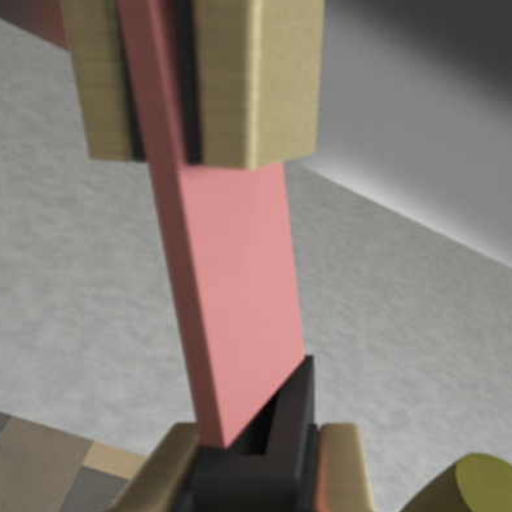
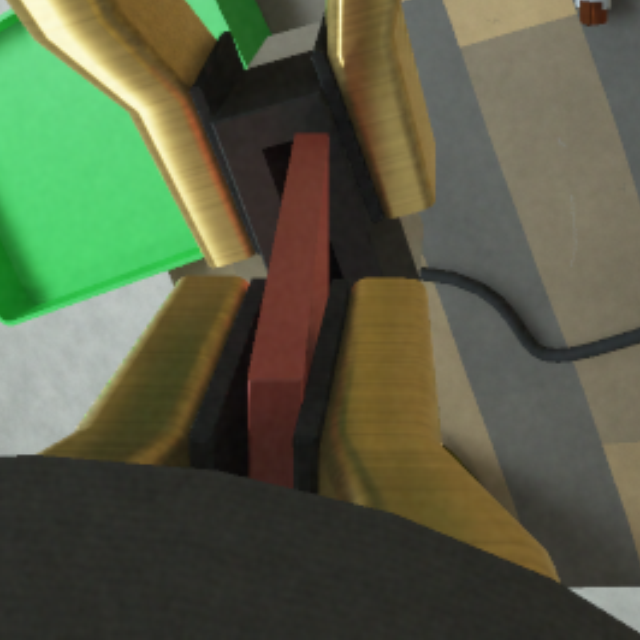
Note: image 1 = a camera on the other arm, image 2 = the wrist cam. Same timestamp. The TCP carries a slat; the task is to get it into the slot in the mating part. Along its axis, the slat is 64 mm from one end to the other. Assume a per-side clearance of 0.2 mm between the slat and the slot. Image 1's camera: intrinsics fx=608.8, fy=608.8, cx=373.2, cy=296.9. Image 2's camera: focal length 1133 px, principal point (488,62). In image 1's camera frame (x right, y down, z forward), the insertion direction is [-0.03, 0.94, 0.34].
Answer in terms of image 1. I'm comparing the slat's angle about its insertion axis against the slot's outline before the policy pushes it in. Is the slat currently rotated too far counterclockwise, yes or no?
No.
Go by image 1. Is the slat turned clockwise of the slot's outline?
Yes.
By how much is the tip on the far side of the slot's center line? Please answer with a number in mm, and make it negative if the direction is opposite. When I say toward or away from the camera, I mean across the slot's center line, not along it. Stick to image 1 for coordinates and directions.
-2
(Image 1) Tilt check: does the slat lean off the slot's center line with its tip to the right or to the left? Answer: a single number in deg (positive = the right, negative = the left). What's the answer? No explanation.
5
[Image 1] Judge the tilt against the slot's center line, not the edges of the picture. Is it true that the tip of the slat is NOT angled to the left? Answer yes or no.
yes
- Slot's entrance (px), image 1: (263,404)
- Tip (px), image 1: (259,396)
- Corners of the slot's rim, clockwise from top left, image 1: (262,365), (286,365), (265,455), (234,455)
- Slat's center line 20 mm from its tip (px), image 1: (243,288)
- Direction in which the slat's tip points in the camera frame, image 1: [0.06, 0.94, 0.34]
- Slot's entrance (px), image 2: (314,246)
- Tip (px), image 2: (312,242)
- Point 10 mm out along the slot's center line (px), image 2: (305,279)
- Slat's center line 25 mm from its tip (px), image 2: (302,327)
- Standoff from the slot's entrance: 2 mm
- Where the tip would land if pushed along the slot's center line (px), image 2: (314,234)
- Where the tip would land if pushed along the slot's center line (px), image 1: (259,409)
